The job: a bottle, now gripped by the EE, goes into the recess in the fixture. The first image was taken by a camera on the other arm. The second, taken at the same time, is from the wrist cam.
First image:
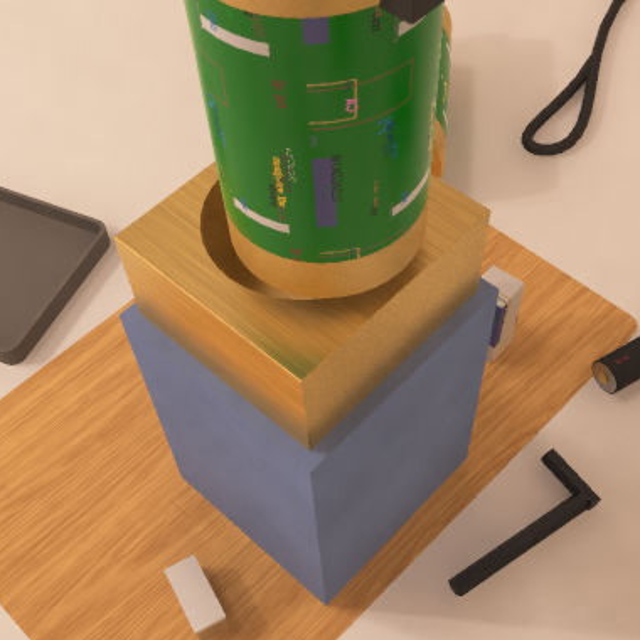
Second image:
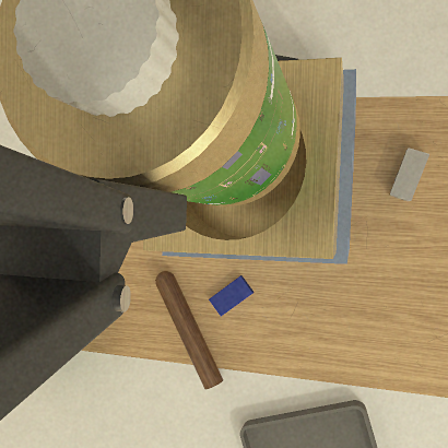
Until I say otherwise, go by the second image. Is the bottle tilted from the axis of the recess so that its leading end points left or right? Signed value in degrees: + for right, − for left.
-1
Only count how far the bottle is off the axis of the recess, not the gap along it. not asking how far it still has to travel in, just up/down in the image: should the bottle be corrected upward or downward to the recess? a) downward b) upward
a
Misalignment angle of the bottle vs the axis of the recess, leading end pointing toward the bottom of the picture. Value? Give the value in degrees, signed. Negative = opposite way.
1
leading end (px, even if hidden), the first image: [327, 222]
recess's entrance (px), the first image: [306, 215]
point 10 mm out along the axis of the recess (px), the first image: [304, 192]
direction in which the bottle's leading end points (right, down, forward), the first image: [0.05, 0.50, 0.86]
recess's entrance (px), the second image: [227, 163]
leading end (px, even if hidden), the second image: [229, 135]
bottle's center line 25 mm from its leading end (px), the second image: [215, 125]
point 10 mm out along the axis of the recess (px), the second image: [222, 160]
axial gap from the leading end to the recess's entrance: 6 mm
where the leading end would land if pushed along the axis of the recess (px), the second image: [231, 137]
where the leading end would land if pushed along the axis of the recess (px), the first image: [328, 235]
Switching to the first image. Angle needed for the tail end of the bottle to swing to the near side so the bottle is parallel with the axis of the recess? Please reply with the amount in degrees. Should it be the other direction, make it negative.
-1
